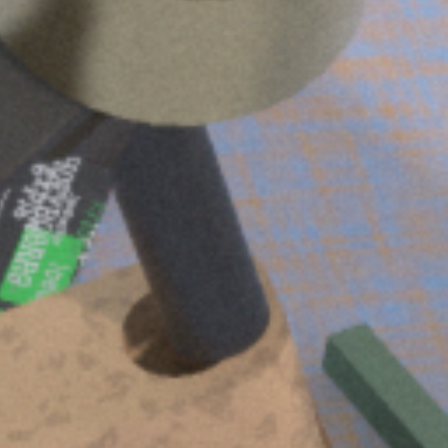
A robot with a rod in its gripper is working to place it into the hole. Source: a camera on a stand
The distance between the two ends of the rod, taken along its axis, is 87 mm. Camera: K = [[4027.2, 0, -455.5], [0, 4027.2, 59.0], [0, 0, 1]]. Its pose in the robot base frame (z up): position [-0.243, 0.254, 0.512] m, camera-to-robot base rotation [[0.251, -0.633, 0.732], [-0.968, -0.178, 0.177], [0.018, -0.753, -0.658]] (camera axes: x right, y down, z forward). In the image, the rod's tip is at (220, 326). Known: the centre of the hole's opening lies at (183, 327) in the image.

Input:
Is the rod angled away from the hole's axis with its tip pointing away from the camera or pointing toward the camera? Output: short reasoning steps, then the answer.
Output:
If it were straight, the rod would be seen about 41° from end-on
It's seen about 45° from end-on
Its rear end leans 45 - 41 = 4° away from the camera, so its tip points toward the camera
So: toward

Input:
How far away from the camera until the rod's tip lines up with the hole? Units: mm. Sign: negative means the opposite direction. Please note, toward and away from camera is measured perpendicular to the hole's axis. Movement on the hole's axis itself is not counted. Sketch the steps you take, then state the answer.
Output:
Tip at (220, 326), hole at (183, 327)
Gap along the axis ≈ 0.7 mm
Pushed straight in, it lands at (220, 328)
Its miss has a component of 11.4 px toward the camera
Scale that way ≈ 4.69 px/mm
Offset = 11.4 / 4.69 = 2.4 mm
So: 2.4

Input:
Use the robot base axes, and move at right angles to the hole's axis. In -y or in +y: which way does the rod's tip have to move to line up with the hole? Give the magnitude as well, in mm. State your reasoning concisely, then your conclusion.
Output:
Move right ≈ -5.8 mm, along [0.32, -0.89, 0.32]
Move away from the camera ≈ 2.4 mm, along [0.94, 0.35, 0.03]
y: -5.8 × -0.89 + 2.4 × 0.35 = 6.0 mm
So: 6.0 mm +y

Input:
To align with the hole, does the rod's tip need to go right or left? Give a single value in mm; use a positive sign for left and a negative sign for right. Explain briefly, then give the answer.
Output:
Tip at (220, 326), hole at (183, 327)
Gap along the axis ≈ 0.7 mm
Pushed straight in, it lands at (220, 328)
Its miss has a component of 35.8 px right
Scale that way ≈ 6.22 px/mm
Offset = 35.8 / 6.22 = 5.8 mm
So: 5.8

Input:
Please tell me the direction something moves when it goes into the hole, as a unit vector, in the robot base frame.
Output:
[0.14, -0.29, -0.95]

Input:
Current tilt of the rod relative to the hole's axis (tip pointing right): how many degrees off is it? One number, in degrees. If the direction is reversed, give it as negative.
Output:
2

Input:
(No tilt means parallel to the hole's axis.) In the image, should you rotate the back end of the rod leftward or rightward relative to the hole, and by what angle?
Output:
Rightward, 2°

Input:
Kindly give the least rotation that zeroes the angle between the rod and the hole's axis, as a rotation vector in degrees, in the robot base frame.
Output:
[3, -3, 1]

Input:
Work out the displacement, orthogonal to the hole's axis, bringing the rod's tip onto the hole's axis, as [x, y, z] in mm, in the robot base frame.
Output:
[0.4, 6.0, -1.8]
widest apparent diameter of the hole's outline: 126 px
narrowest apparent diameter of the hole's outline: 95 px
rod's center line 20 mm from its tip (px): (189, 242)
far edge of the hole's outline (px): (169, 282)
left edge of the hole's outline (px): (122, 345)
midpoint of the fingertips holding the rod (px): (139, 103)
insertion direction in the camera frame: [0.30, 0.67, 0.67]
